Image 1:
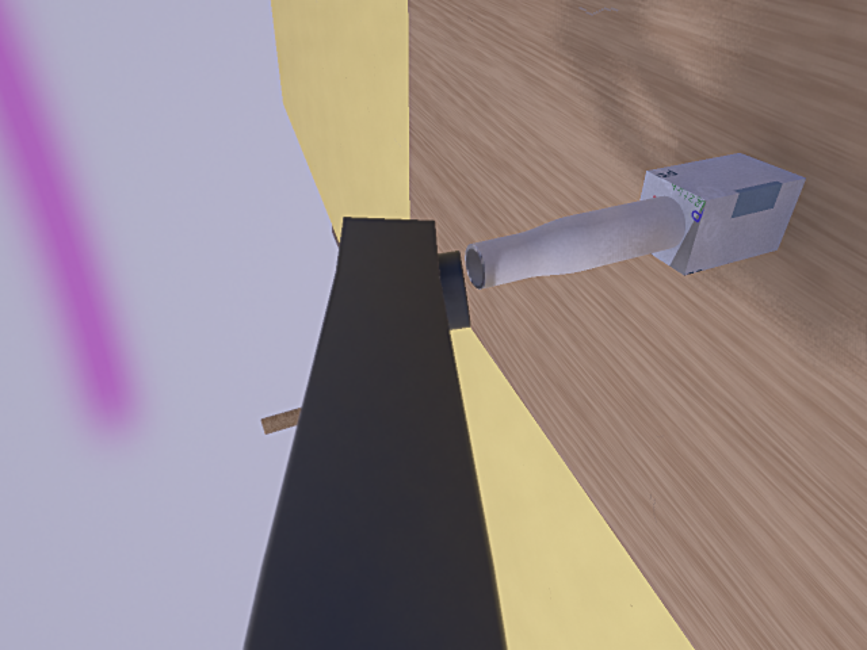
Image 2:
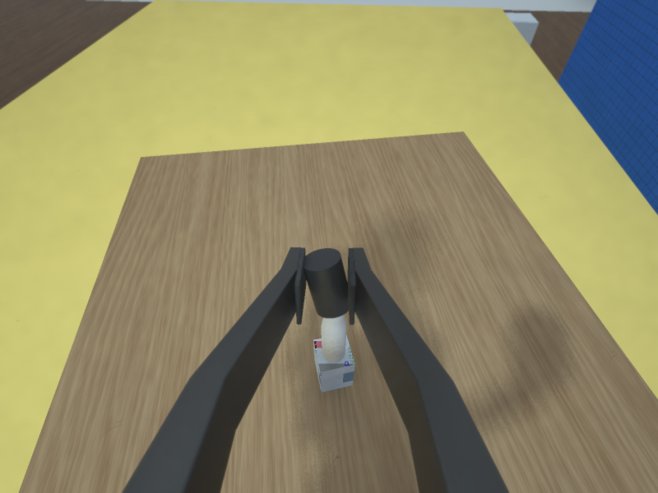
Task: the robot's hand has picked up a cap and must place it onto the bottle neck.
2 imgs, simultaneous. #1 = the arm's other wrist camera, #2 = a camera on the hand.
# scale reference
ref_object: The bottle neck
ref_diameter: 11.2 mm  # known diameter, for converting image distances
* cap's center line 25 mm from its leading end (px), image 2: (322, 263)
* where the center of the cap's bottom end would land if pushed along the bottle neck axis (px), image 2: (333, 311)
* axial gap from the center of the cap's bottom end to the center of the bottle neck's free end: 5.0 mm
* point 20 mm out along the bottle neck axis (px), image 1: (395, 285)
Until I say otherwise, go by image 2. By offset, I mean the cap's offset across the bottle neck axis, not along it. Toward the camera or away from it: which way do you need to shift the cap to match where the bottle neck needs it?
Away
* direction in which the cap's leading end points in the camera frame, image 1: [0.99, -0.15, -0.05]
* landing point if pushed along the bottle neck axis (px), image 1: (484, 284)
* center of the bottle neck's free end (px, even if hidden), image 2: (334, 301)
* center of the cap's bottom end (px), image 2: (333, 306)
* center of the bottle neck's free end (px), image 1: (474, 267)
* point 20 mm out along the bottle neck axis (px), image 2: (334, 277)
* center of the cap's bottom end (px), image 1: (465, 288)
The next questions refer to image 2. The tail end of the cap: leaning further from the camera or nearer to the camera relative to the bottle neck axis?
further
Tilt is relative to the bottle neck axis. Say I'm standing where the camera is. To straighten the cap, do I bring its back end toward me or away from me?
Toward
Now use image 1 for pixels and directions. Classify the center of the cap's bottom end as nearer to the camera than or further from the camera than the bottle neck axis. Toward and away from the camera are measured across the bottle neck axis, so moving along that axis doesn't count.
nearer
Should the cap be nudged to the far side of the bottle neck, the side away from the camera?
Yes
